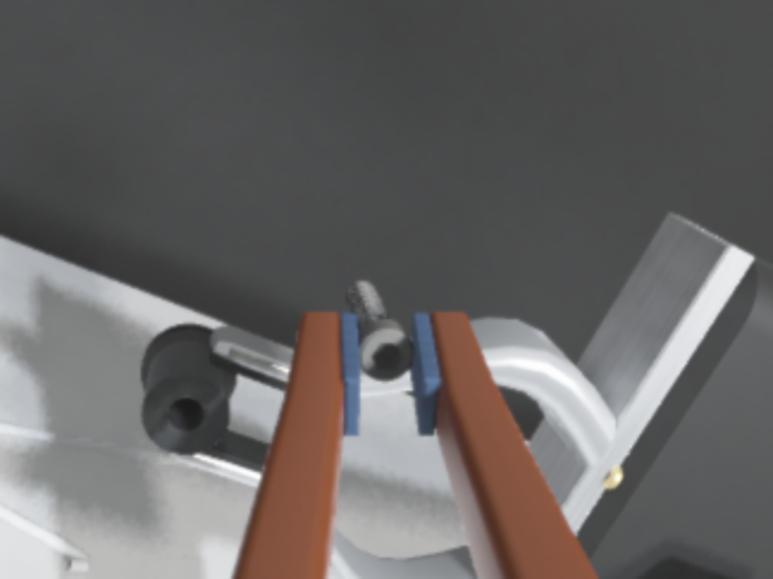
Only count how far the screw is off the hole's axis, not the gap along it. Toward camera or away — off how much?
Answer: 19 mm toward the camera.

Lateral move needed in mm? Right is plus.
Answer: -31 mm
